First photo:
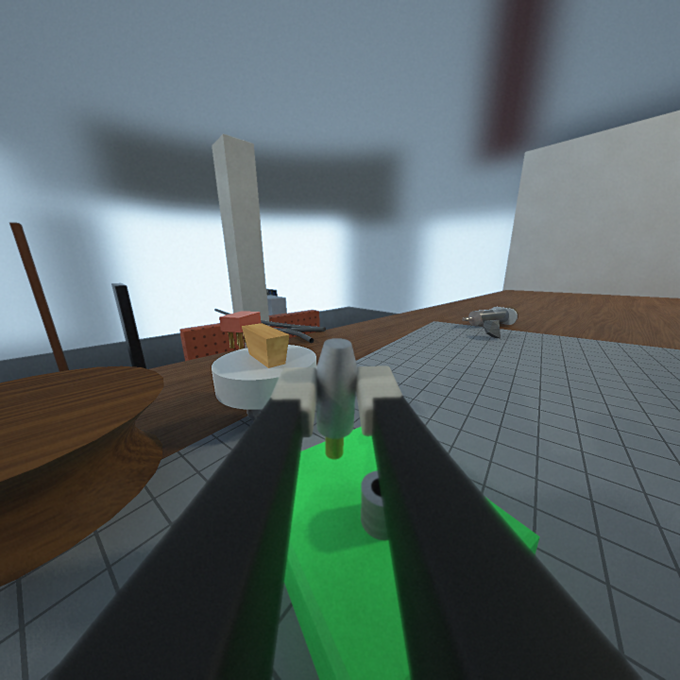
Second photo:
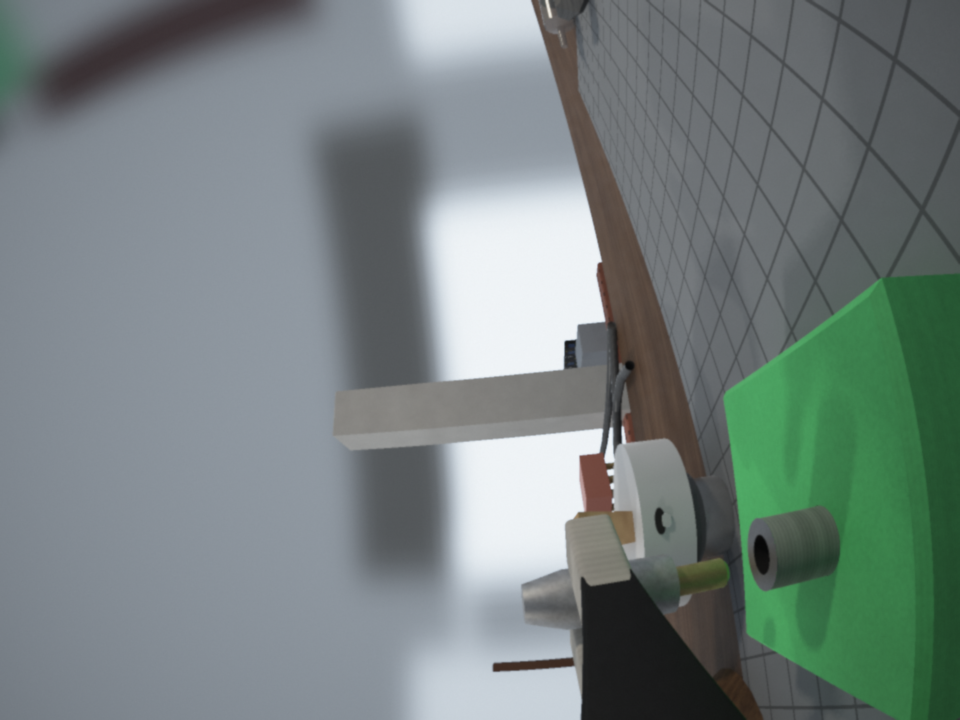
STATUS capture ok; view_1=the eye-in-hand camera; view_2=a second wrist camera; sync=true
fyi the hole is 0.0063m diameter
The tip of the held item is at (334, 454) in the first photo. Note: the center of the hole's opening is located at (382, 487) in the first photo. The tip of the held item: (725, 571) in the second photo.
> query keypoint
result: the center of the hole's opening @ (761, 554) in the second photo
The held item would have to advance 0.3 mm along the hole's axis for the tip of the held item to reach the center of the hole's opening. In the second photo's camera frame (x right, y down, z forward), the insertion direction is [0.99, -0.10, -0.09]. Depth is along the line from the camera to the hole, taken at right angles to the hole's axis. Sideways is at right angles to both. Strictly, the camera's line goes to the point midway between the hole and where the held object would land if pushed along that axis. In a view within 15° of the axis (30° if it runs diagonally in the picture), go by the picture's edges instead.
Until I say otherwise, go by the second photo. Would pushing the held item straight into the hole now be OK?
No. Swing the held item's tail end 5° away from the camera, pivoting on its tip. Move the held item 1.6 mm up in the image and 17.7 mm towards the camera. Then push it straight in.
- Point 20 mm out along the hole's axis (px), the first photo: (385, 421)
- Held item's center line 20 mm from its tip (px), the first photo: (336, 399)
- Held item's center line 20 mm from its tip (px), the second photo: (620, 591)
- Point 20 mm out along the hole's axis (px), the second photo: (635, 576)
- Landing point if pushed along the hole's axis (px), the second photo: (726, 571)
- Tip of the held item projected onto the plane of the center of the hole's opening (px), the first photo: (334, 455)
